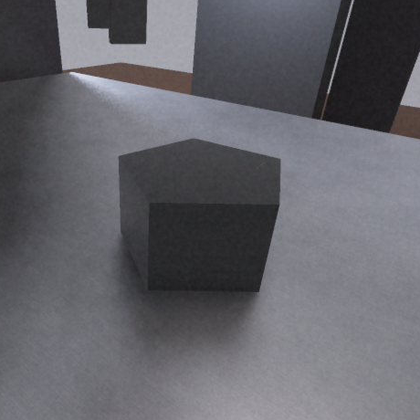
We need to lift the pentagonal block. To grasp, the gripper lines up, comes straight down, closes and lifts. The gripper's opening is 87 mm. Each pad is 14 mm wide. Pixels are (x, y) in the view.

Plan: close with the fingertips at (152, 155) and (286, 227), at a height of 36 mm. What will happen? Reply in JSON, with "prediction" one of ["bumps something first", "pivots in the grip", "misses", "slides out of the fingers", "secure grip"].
{"prediction": "secure grip"}
